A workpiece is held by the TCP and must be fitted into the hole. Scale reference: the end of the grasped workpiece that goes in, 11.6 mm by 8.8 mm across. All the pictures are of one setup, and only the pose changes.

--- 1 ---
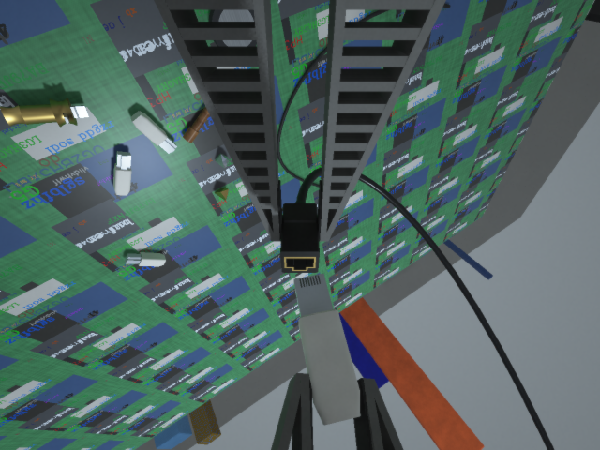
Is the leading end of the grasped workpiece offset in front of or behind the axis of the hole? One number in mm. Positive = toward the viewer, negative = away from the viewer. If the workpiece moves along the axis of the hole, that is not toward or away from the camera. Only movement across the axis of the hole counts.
6
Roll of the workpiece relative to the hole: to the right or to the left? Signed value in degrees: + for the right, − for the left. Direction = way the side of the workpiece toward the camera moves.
-2
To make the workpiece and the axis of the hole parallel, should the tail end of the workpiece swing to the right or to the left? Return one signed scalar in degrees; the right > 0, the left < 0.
-11
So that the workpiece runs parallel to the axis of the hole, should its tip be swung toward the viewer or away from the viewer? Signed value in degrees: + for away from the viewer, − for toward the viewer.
8
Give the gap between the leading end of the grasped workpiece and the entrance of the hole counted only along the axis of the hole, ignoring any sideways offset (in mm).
12

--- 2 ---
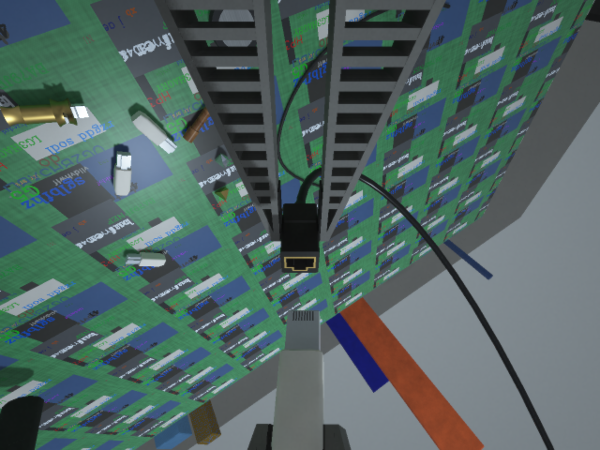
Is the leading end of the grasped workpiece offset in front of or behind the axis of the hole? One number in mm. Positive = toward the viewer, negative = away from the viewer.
0
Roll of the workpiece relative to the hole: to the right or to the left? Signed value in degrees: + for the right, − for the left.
-6
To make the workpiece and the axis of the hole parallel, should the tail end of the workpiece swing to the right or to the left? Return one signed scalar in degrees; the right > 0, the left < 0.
3
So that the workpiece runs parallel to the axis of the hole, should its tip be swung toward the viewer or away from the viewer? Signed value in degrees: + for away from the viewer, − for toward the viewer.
0
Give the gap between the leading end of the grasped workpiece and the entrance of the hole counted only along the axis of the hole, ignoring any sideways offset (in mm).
23

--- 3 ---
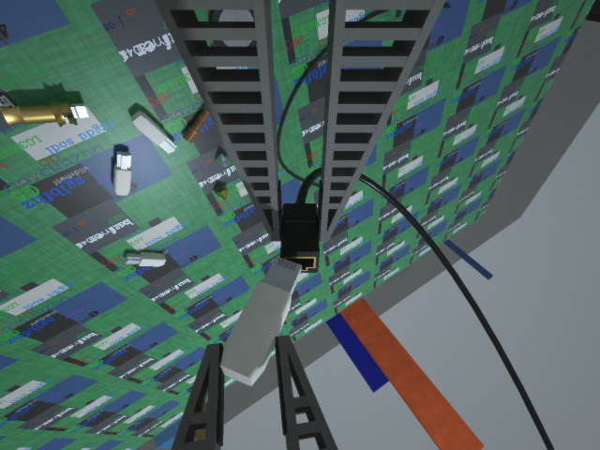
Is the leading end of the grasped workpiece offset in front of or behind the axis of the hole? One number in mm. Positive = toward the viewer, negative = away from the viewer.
1
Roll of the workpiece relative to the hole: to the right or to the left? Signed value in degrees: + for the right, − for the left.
5
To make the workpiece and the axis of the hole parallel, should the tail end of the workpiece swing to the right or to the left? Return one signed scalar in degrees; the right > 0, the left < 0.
20
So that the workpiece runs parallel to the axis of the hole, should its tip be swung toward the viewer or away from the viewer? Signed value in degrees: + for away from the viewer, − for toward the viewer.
-1
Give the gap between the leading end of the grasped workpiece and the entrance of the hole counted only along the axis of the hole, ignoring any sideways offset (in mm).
2

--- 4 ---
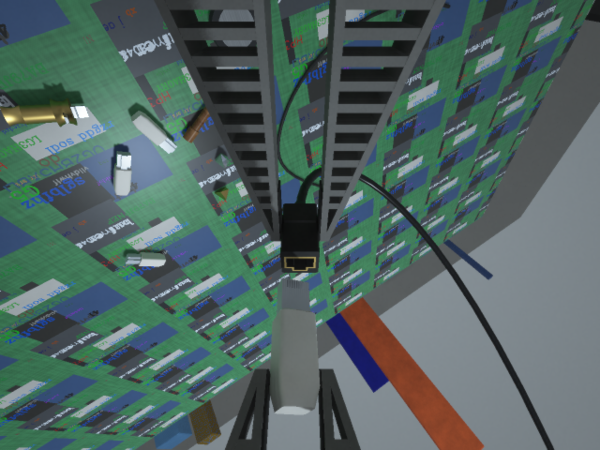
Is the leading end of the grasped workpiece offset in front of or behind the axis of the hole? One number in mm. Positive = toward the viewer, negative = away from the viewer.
-4
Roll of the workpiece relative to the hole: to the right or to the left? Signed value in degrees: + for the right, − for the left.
20
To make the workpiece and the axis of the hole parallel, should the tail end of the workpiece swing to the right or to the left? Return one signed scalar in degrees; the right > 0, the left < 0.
-1
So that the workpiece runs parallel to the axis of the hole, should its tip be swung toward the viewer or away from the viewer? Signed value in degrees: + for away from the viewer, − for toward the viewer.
-1
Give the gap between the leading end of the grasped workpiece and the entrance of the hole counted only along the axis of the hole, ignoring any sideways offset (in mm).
8
